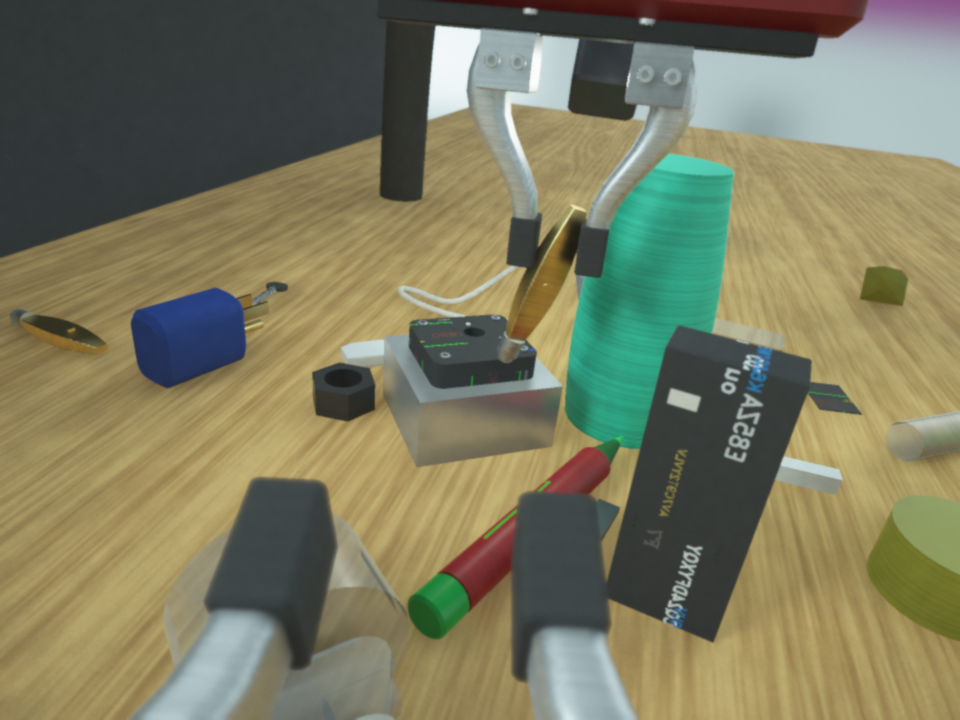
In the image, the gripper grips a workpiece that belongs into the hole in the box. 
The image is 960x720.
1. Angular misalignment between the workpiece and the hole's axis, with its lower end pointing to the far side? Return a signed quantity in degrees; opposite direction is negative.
0

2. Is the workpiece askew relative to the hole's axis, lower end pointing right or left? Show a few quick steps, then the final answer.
Lower end at (503, 358)
50 mm back along its center line: (561, 242)
If it were straight, that would be at (519, 231)
The difference has a component of 43.2 px right
At about 2.87 px/mm, that's 43.2 / 2.87 = 15.1 mm
Its upper end leans asin(15.1 / 50) = 18° that way, so its lower end points left
=> left

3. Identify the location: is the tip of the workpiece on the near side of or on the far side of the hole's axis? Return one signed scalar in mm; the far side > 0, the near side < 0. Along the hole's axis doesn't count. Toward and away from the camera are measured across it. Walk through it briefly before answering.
Lower end at (503, 358), hole at (474, 331)
Gap along the axis ≈ 3.8 mm
Pushed straight in, it lands at (502, 367)
Its miss has a component of 32.2 px to the near side
Scale that way ≈ 1.1 px/mm
Offset = 32.2 / 1.1 = 29.3 mm
=> -29.3
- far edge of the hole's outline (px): (474, 327)
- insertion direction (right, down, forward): [-0.09, 0.88, 0.46]
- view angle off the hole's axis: 65°
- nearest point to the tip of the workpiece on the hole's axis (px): (474, 323)
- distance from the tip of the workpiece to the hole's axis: 32.0 mm
